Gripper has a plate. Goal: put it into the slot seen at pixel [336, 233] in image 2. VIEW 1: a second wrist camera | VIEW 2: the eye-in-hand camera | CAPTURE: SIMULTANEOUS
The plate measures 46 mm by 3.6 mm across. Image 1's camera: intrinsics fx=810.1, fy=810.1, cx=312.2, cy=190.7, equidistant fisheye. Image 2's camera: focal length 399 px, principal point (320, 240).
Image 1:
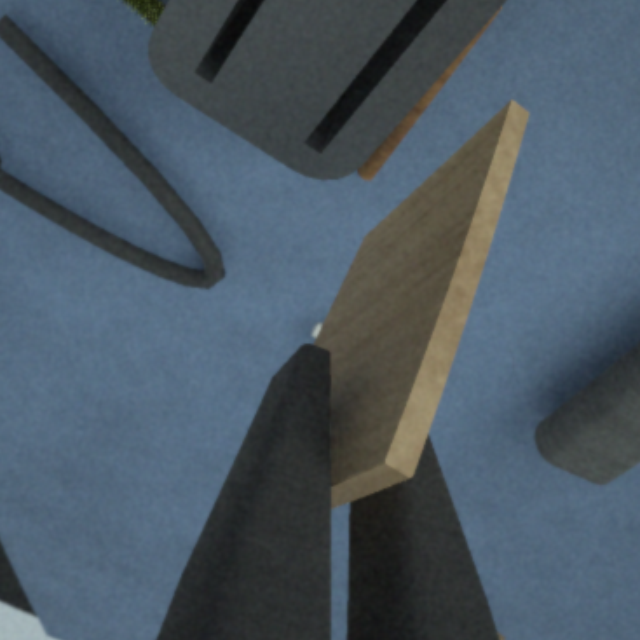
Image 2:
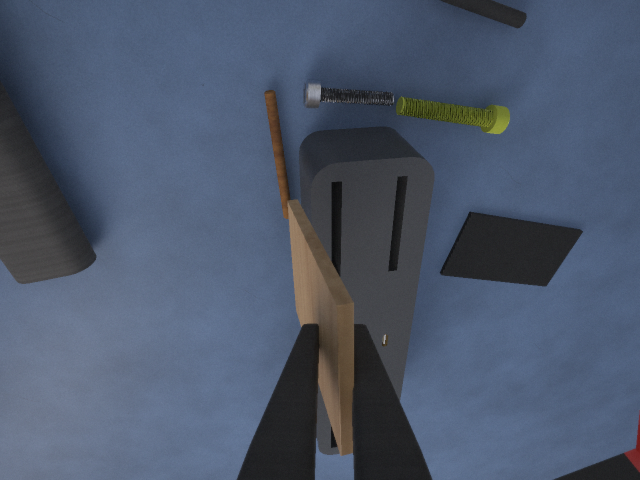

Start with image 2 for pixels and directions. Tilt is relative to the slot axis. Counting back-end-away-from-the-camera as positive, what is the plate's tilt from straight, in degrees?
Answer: -6.5 degrees
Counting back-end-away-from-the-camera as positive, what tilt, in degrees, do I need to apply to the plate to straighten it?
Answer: 6.5 degrees
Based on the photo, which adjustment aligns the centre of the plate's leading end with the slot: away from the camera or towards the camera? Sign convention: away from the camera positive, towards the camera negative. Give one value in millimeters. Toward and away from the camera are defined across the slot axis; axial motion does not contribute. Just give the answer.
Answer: +5.2
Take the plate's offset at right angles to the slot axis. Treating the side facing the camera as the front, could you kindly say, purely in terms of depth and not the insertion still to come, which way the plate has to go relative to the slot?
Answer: Toward the back
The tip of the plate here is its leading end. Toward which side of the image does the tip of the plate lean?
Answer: Left
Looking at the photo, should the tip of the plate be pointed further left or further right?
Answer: It should be pointed further right.
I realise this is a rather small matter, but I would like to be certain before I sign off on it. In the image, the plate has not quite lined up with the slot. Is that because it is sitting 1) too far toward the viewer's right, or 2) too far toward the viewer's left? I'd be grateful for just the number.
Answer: 2
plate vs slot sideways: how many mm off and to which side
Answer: 17.7 mm, left
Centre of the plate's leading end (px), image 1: (439, 180)
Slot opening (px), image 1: (374, 71)
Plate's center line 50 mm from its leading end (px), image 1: (341, 416)
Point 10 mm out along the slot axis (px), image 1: (363, 99)
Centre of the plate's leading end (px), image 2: (296, 257)
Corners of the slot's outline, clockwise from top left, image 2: (331, 182), (342, 181), (340, 276), (331, 277)
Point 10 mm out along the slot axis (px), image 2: (341, 246)
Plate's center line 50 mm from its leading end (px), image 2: (330, 344)
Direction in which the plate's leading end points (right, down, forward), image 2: [-0.23, -0.42, 0.88]
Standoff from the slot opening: 16.2 mm
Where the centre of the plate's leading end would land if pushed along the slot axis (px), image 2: (292, 235)
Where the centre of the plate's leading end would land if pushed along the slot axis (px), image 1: (449, 129)
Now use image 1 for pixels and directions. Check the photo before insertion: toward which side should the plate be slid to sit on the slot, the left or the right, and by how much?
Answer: The left, 16.6 mm
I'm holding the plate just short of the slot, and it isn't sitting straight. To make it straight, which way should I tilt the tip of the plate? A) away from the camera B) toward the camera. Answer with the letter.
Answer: A
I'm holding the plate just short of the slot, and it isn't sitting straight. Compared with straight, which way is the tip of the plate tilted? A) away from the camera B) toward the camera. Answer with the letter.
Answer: B
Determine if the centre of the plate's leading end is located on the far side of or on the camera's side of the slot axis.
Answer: Far side
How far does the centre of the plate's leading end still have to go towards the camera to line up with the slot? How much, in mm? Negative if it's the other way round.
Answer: +8.0
